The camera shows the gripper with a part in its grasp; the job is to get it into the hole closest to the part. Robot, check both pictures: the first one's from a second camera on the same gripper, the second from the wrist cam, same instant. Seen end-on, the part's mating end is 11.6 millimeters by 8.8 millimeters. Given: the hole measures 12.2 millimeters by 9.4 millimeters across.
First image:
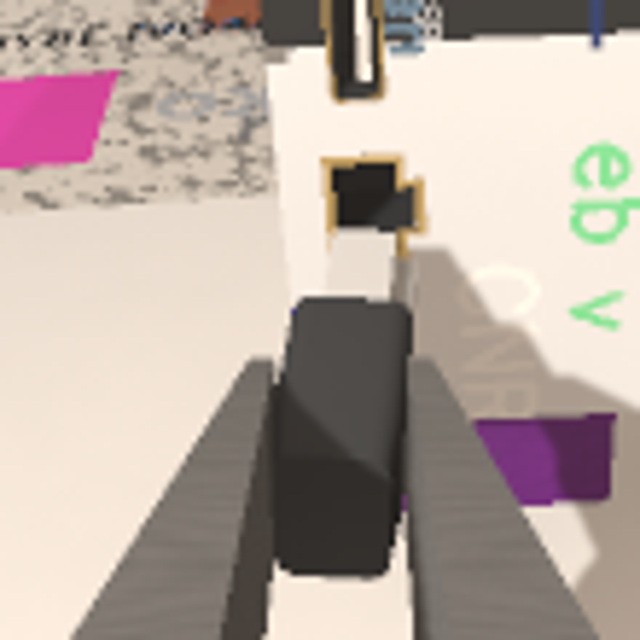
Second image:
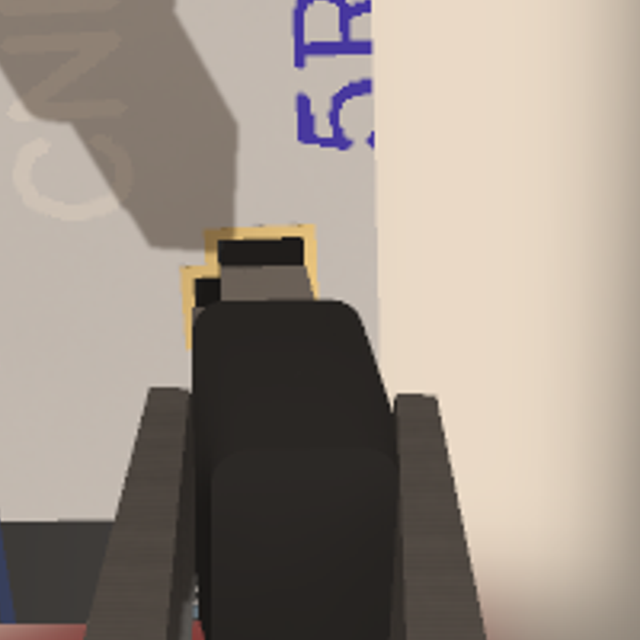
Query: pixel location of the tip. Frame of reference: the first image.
[365, 272]
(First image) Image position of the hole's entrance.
[366, 210]
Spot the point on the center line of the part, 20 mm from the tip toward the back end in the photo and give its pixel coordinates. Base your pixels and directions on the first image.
[348, 396]
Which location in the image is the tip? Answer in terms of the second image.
[261, 335]
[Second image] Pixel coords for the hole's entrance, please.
[263, 305]
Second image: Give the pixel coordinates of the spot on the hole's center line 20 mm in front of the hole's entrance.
[261, 415]
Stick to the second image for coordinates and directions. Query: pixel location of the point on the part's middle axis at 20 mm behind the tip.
[281, 447]
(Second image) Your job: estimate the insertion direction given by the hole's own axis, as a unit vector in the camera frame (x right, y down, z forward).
[-0.01, -0.37, 0.93]
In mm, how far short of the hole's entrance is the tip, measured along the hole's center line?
10.1 mm
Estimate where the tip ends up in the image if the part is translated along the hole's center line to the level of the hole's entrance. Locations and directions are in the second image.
[263, 285]
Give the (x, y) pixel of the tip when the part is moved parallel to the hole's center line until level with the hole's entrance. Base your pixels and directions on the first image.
[366, 224]
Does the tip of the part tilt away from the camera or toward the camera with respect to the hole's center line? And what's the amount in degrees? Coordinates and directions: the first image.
3.1° toward
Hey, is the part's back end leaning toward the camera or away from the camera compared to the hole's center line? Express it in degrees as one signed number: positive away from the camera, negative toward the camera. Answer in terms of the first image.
3.1
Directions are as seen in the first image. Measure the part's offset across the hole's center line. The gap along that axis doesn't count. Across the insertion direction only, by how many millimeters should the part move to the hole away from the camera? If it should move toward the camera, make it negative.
-1.9 mm
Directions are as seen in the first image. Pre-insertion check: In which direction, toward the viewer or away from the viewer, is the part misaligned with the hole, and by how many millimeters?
Away from the viewer, 1.9 mm
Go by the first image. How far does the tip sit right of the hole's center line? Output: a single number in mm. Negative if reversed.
0.1
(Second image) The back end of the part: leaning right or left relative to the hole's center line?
Right
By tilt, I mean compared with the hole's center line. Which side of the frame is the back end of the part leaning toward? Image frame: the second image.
Right
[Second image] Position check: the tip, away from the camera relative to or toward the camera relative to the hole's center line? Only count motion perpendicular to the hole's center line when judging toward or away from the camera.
Toward
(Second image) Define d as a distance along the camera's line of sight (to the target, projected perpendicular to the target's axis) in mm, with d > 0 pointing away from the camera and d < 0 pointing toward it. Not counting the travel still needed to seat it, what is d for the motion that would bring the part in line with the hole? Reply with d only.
1.9
